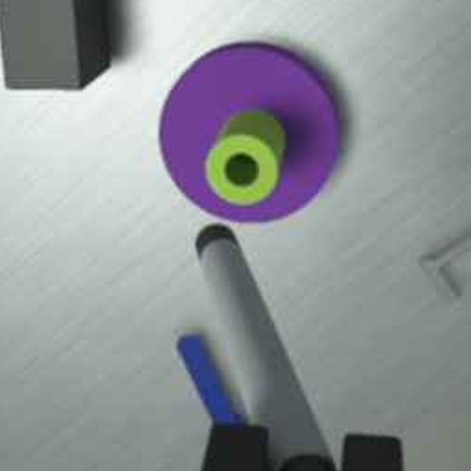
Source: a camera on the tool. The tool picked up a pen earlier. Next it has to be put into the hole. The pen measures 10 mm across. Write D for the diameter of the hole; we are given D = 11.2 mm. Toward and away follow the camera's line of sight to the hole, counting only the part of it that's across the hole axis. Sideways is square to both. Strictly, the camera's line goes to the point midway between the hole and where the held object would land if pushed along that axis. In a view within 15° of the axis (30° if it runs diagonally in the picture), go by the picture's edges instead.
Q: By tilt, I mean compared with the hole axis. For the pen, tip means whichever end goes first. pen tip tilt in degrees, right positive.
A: -14.3

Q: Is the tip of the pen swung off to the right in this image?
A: No.

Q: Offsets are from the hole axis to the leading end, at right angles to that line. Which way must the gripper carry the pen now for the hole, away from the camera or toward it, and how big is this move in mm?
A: Away from the camera, 6 mm.

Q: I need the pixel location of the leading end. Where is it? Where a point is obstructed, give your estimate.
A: x=215, y=241

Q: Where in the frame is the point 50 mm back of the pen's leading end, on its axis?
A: x=250, y=333

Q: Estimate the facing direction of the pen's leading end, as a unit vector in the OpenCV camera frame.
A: [-0.22, -0.38, 0.90]

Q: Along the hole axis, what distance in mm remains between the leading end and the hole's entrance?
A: 79 mm

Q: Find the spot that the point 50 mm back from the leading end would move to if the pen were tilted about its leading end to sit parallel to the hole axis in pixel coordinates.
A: x=181, y=333

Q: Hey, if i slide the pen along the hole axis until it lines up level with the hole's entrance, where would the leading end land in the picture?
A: x=248, y=153
